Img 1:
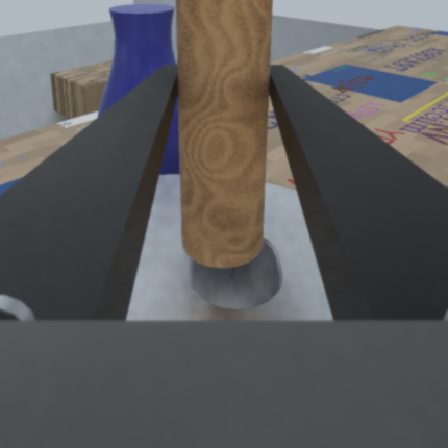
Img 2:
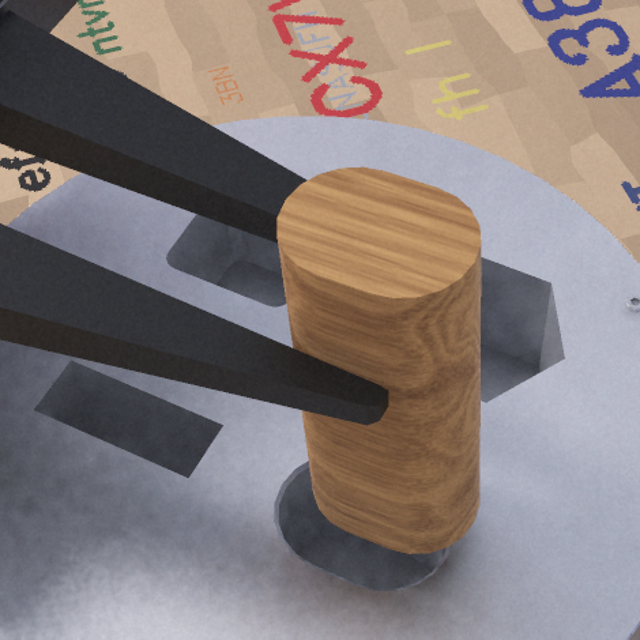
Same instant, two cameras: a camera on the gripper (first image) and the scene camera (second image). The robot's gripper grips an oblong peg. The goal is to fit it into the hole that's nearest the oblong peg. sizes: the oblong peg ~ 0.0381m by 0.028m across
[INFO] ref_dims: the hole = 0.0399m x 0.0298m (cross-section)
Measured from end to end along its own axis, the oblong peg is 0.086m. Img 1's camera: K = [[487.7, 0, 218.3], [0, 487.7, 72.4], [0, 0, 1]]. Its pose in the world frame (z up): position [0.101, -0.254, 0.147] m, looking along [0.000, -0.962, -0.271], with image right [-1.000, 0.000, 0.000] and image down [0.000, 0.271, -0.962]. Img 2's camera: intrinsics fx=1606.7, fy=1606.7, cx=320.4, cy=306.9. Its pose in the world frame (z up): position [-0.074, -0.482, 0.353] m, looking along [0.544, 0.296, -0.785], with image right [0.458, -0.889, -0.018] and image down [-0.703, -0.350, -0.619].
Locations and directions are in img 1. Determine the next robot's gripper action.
Tilt the oblong peg's back end 3° away from the camera, pivoting on its bottom. Move the oblong peg 4.6 mm right and 5.7 mm towards the camera. Then guide it straight in.
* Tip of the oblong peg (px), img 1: (222, 229)
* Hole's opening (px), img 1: (235, 264)
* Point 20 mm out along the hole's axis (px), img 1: (235, 213)
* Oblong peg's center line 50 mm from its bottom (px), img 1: (223, 98)
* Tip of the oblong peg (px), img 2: (395, 491)
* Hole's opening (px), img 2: (363, 519)
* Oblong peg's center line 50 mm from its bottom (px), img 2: (386, 353)
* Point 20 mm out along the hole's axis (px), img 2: (363, 472)
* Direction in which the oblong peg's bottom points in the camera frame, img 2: [0.07, 0.64, 0.77]
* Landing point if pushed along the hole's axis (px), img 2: (394, 514)
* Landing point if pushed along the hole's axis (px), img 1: (222, 254)
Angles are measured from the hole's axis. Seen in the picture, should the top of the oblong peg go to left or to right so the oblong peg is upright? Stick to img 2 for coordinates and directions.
right
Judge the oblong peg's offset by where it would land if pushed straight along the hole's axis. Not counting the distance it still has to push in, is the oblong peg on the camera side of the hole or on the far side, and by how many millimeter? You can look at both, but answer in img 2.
On the far side, 1.6 mm.
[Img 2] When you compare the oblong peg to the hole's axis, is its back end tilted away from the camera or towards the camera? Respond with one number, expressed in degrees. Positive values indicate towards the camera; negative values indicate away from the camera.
-1
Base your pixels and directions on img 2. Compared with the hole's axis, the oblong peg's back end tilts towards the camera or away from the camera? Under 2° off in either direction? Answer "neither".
neither
